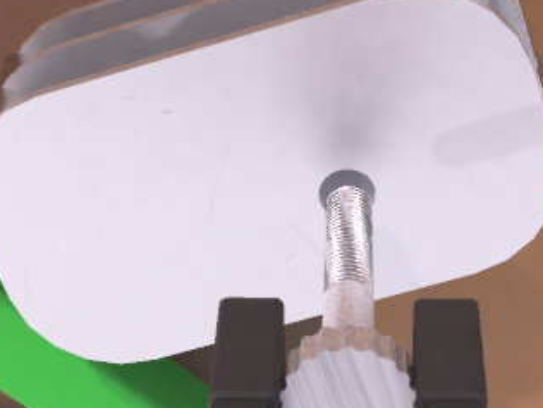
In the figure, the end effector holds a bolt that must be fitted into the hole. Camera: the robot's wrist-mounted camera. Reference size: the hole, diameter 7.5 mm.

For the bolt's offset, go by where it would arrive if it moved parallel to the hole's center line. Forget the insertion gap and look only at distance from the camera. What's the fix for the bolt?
Move it away from the camera.
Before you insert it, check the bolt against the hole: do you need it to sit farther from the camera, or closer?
Farther
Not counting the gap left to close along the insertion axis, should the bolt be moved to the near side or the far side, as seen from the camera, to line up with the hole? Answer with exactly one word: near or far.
far
